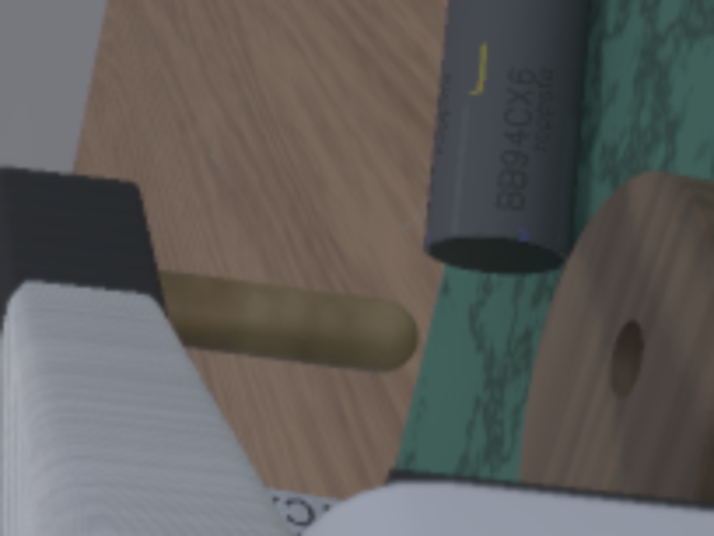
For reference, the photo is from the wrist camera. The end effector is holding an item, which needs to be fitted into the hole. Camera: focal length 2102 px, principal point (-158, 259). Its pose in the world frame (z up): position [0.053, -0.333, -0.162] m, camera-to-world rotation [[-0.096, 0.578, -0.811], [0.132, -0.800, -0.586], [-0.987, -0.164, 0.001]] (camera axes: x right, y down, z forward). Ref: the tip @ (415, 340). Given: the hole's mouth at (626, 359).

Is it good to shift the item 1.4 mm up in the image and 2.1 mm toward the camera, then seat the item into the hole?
No. That move goes the wrong way. Shift the item 1.4 mm up in the image and 2.1 mm away from the camera. Then slide it straight in.

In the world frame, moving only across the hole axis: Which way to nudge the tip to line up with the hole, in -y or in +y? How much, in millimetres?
0.0 mm

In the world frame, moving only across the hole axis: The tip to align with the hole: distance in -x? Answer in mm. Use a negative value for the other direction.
2.5

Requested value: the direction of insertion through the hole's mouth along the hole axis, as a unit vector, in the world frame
[0.00, 0.00, -1.00]

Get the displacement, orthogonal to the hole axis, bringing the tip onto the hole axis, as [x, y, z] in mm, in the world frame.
[-2.5, 0.0, 0.0]

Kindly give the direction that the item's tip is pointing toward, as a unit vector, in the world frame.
[-0.03, 0.02, -1.00]
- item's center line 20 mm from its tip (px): (189, 310)
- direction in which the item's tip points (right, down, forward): [0.99, 0.13, 0.01]
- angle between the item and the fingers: 94 degrees
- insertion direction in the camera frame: [0.99, 0.16, 0.00]
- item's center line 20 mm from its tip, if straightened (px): (190, 303)
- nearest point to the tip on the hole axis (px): (412, 323)
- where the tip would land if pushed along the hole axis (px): (632, 376)
